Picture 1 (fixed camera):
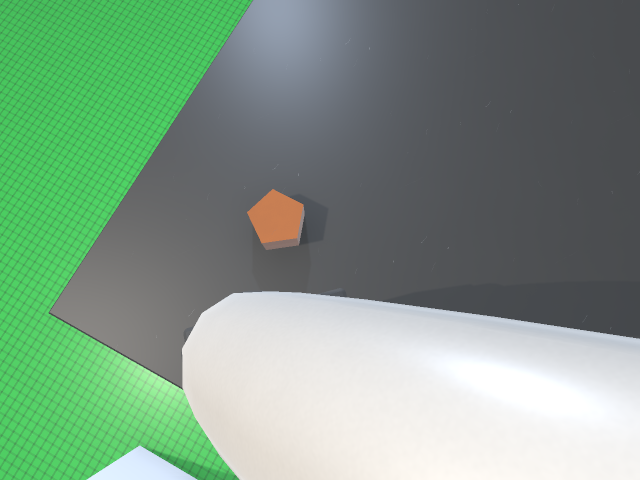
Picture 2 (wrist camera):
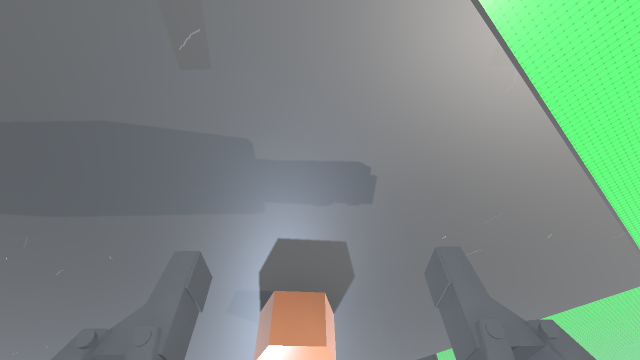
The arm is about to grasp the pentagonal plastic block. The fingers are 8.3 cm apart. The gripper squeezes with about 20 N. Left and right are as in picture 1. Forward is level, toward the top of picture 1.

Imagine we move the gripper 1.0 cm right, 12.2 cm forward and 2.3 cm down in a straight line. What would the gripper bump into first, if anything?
The pentagonal plastic block
